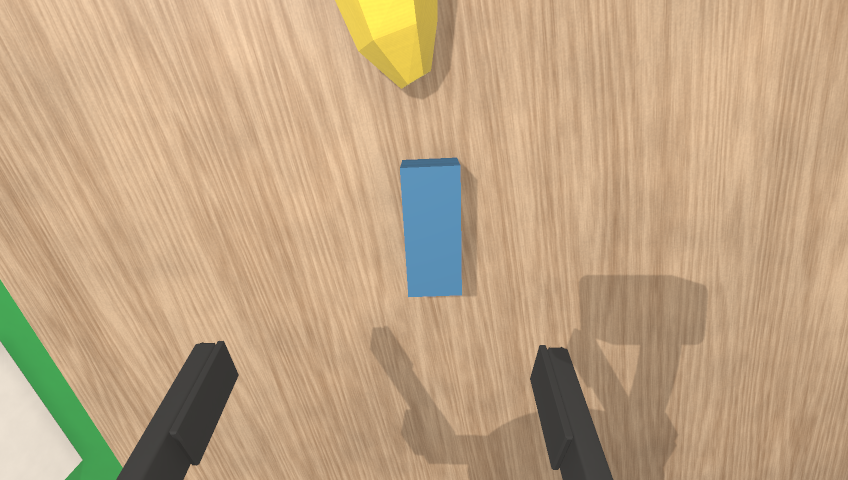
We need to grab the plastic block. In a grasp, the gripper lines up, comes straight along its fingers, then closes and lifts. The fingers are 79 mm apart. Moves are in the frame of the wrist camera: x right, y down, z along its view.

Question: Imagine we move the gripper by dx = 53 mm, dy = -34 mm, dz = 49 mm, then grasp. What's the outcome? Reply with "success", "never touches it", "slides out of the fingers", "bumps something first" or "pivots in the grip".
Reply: bumps something first
